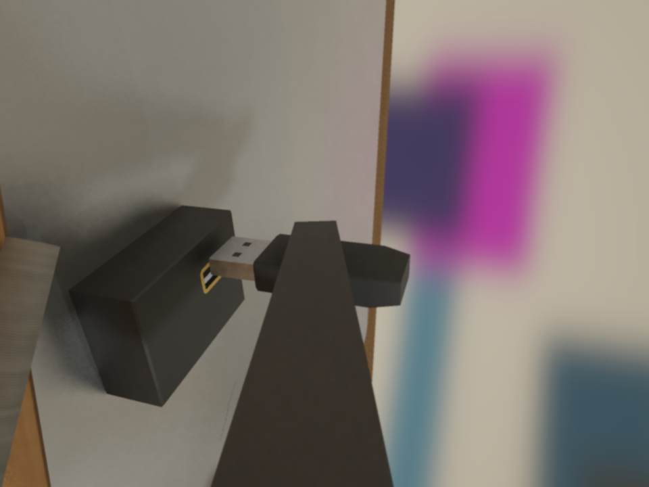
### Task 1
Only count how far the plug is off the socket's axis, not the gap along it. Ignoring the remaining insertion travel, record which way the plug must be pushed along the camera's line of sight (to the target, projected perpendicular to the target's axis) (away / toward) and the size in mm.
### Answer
Away, 2.7 mm
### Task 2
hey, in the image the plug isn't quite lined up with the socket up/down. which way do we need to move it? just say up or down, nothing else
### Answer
down
